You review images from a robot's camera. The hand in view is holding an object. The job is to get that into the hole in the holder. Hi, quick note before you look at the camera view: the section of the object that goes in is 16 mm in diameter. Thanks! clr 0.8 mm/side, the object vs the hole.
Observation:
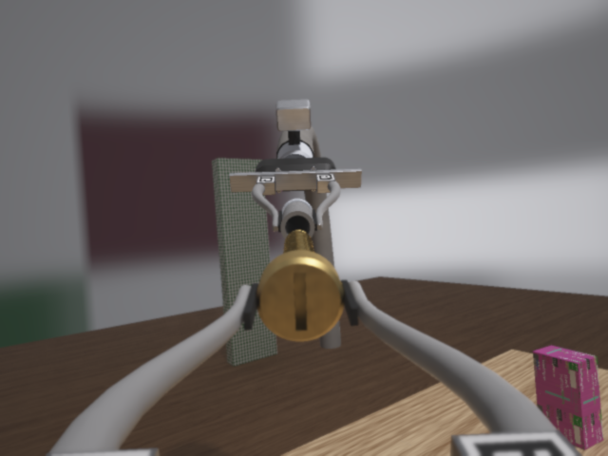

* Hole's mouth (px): [297, 227]
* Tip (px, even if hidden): [298, 243]
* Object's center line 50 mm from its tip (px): [299, 269]
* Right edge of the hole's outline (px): [310, 227]
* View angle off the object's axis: 13.2°
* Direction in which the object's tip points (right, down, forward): [-0.02, -0.19, 0.98]
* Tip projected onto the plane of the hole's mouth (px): [297, 226]
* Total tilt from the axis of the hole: 0.0°
